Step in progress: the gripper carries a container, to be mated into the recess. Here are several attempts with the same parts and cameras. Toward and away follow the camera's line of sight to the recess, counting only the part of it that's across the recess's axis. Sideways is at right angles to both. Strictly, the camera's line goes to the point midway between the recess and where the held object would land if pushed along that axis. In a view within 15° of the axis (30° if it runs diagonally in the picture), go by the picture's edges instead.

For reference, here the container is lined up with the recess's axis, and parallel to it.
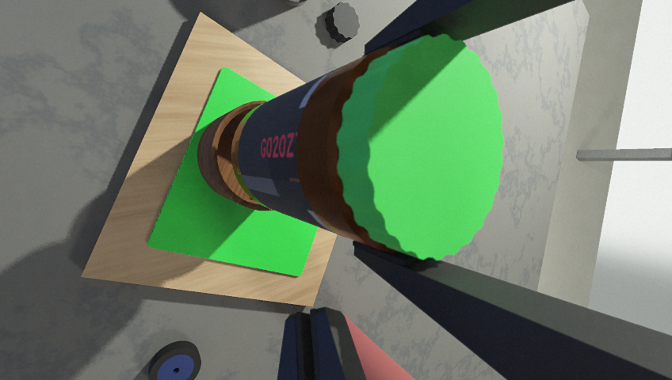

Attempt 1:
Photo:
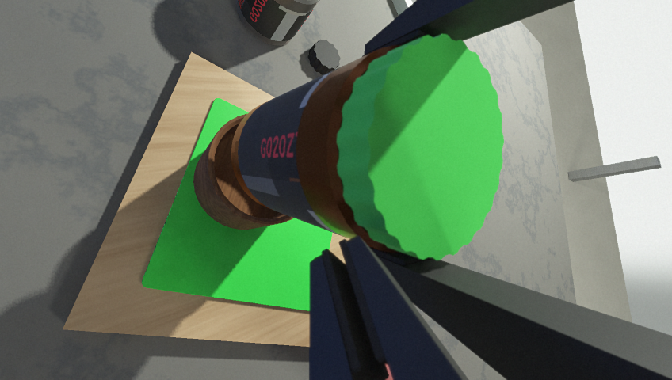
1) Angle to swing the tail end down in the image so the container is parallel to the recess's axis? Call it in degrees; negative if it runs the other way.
-15

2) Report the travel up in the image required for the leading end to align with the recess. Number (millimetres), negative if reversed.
-2.5

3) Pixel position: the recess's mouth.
(269, 167)

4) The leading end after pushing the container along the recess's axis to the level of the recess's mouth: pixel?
(273, 164)

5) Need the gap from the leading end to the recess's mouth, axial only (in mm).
19.4

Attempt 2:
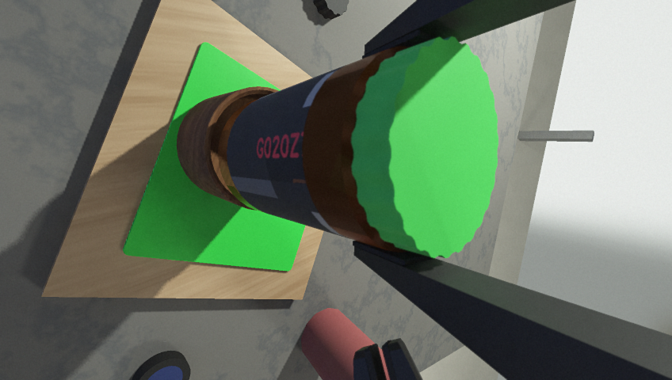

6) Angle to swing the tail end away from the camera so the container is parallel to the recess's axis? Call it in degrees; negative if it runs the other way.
3

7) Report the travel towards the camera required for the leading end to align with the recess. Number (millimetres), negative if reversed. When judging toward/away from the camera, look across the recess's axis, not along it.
-0.8

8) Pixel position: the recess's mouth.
(268, 150)

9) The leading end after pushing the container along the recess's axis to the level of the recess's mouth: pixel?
(266, 156)

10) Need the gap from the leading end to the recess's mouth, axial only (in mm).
8.9

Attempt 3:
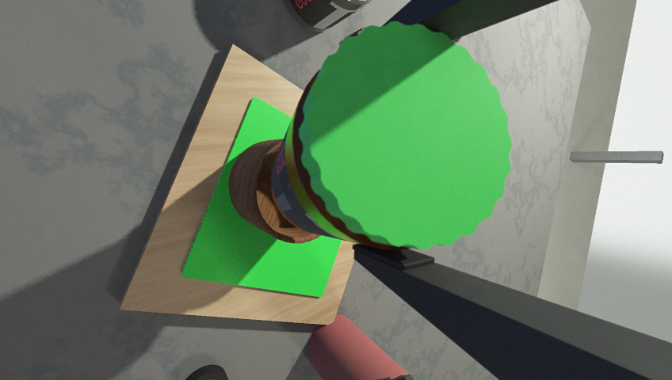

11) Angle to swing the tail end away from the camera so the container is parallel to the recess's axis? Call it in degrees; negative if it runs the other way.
21

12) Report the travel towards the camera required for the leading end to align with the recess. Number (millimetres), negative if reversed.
0.7

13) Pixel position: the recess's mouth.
(304, 191)

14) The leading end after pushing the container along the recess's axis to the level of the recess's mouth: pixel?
(307, 180)

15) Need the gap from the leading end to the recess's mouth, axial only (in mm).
19.7

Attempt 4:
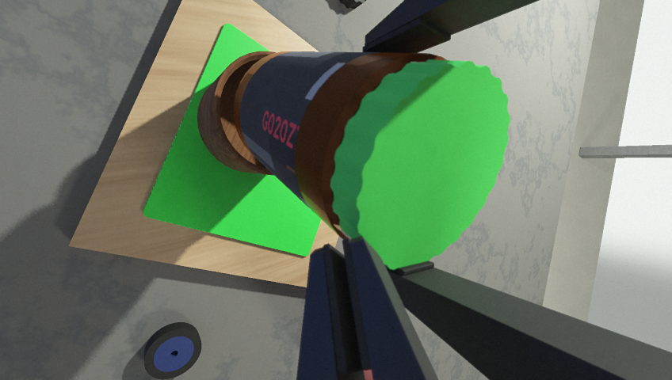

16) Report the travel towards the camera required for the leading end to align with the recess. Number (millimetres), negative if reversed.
2.4

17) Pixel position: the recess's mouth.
(277, 115)

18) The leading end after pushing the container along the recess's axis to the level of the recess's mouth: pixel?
(281, 116)

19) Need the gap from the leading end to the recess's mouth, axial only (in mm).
12.1

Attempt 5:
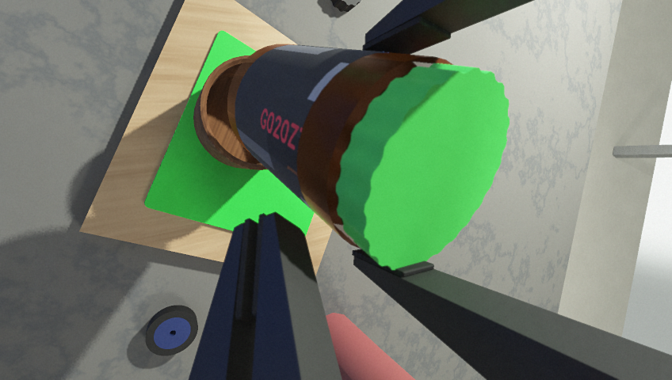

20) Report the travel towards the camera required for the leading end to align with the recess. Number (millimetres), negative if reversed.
3.6

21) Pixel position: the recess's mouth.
(261, 114)

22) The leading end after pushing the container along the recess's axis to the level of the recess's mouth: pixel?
(267, 115)

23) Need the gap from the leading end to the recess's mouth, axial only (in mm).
32.7

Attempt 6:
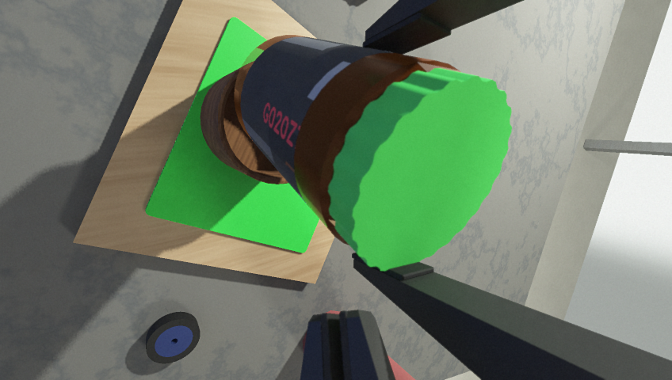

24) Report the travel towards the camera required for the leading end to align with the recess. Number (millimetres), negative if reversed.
3.8

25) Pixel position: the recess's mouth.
(282, 124)

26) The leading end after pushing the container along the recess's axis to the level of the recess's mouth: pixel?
(285, 100)

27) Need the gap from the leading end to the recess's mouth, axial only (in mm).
9.1

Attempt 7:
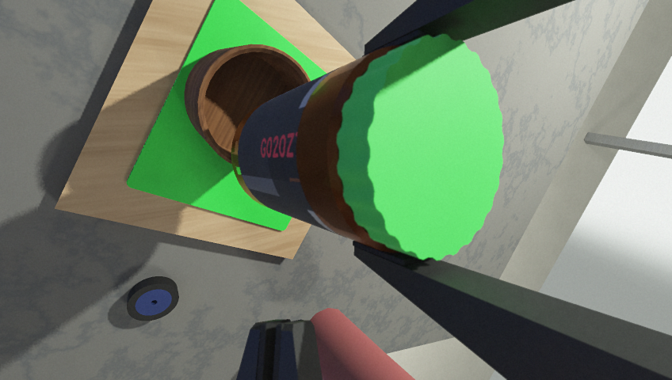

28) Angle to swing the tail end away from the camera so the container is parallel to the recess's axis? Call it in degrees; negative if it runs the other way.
6

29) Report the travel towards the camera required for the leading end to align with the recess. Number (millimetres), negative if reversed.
16.8

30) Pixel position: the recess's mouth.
(264, 112)

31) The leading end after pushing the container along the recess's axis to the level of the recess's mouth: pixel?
(275, 149)

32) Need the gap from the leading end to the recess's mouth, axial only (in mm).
17.9
